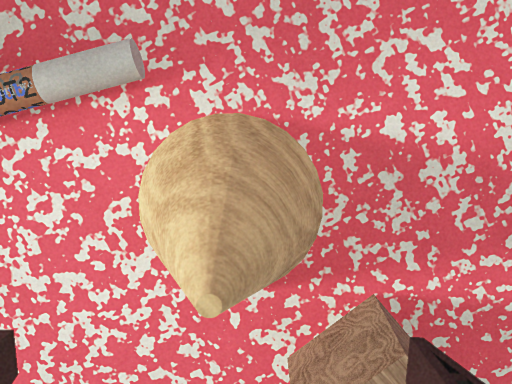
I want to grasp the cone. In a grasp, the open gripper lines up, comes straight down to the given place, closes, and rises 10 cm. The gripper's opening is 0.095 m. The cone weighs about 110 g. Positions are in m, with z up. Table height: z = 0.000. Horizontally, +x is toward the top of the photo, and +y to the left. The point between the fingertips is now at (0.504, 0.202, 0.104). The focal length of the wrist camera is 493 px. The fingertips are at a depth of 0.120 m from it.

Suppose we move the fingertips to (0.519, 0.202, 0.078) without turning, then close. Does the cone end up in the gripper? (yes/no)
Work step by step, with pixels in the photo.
Open fingertips: (52, 257) and (382, 263)
Their height above the table: 0.078 m
Way in: clear.
The fingers overlap it by 0.021 m from their tips.
Width at the pads: 0.022 m
Once gripped, the pads press on it about 20° from head-on.
Weight: about 110 g
Center of mass: (227, 223), 0.004 m horizontally from the middle of where it's gripped
The pads can hold that.
Answer: yes
